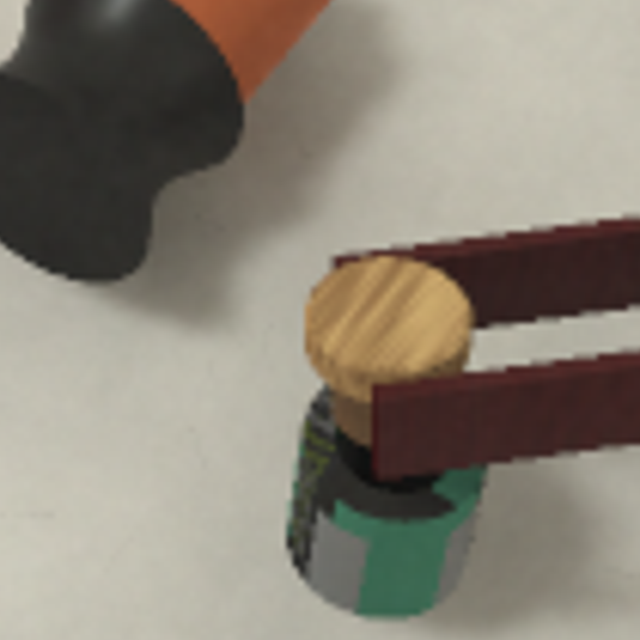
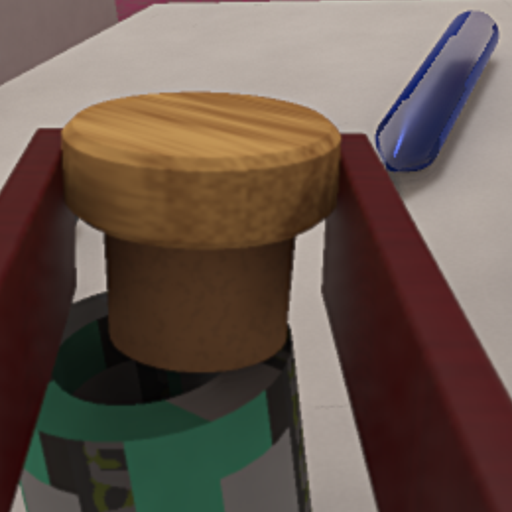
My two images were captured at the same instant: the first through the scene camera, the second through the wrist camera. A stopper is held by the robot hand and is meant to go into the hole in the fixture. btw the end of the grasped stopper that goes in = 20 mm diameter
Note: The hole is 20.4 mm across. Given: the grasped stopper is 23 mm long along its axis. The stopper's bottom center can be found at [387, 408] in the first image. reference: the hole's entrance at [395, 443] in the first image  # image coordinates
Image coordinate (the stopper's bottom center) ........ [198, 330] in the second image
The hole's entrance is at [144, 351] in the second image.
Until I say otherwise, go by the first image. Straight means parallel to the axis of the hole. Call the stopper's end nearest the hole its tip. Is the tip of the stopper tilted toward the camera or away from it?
toward
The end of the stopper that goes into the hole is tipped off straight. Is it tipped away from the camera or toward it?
toward
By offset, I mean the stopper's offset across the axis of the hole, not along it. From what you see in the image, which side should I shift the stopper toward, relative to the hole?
The right
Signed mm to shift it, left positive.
-2.4 mm
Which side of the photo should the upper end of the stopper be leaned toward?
The right.
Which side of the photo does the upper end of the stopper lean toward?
The left.
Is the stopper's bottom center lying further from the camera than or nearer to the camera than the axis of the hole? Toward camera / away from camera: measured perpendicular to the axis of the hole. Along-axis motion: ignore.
Further
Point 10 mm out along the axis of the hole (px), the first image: [401, 407]
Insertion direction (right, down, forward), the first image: [-0.03, 0.74, 0.67]
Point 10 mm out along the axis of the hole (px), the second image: [130, 269]
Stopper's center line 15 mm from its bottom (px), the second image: [200, 198]
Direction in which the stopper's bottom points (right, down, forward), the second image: [-0.01, 0.95, 0.30]
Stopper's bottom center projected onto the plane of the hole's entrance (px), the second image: [200, 343]
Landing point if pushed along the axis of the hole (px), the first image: [386, 414]
